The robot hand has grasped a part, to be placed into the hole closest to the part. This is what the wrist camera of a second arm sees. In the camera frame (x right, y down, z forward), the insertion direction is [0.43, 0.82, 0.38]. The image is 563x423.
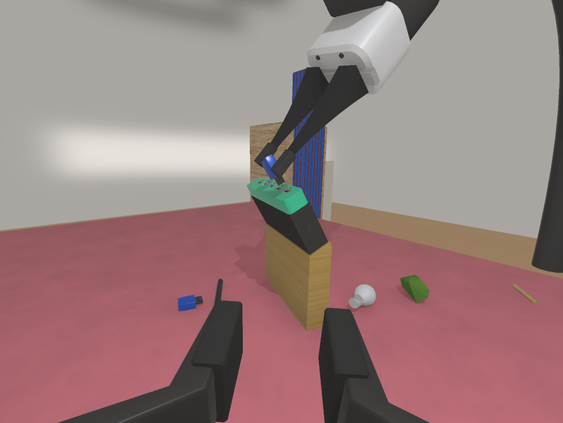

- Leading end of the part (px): (281, 183)
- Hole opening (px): (286, 190)
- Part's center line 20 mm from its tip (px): (271, 167)
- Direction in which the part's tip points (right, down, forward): [0.51, 0.86, 0.07]
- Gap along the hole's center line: 1.04 cm
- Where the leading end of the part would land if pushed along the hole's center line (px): (285, 192)

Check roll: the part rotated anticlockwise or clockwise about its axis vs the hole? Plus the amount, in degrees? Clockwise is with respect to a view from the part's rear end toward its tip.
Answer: Can't tell exactly from this view: somewhere between 6 degrees clockwise and 29 degrees anticlockwise. I'd look again from closer, or from another side.

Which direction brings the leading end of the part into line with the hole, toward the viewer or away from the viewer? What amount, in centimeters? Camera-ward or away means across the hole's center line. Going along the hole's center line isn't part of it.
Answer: Unclear from this view: probably between 0.30 cm toward and 1.20 cm away. I'd look again from closer, or from another side.

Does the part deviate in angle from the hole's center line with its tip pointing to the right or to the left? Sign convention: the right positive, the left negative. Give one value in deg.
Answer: +4

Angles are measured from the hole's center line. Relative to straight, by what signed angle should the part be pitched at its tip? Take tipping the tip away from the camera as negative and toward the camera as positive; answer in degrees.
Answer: -18°

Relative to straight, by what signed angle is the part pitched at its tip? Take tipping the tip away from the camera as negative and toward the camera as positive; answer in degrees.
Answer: +18°
